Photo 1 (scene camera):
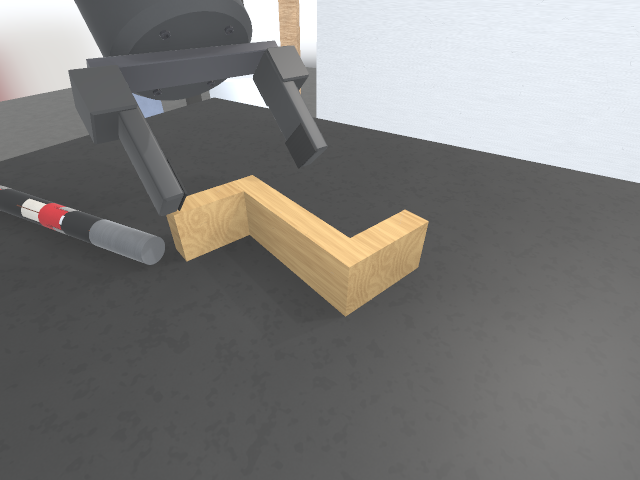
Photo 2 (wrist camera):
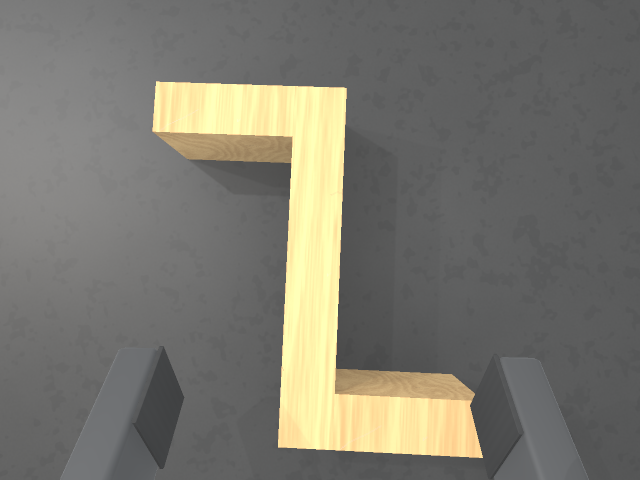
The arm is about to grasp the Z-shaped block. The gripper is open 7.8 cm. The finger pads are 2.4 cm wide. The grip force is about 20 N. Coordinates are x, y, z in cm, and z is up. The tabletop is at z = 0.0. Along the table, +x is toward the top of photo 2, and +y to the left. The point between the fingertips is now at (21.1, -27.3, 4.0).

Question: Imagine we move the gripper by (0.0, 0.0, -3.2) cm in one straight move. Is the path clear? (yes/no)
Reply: no
